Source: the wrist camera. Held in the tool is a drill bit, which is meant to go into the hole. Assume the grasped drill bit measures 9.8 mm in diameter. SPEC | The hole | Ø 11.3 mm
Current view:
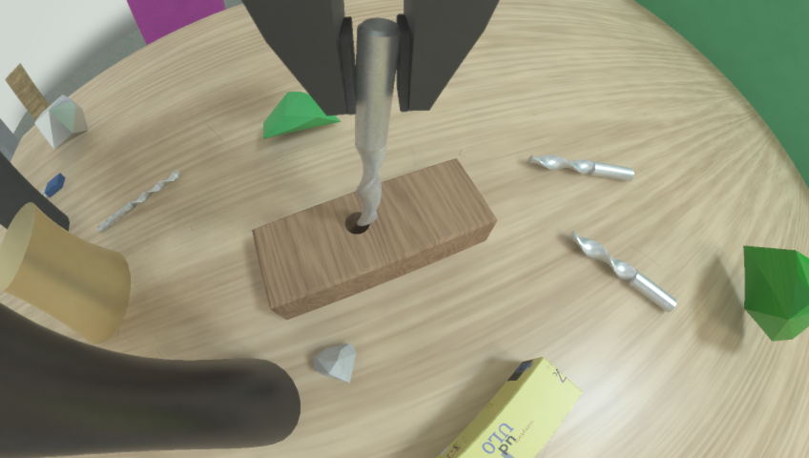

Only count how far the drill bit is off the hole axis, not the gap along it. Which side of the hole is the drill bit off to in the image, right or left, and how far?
Right, 4.4 mm
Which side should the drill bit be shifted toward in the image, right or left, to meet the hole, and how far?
Left, 4.4 mm
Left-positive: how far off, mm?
-4.4 mm
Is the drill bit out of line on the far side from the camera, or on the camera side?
On the camera side, 2.1 mm.
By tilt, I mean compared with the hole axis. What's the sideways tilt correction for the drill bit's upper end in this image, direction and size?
Left, 6°
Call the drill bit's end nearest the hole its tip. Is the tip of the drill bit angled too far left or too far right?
Too far left
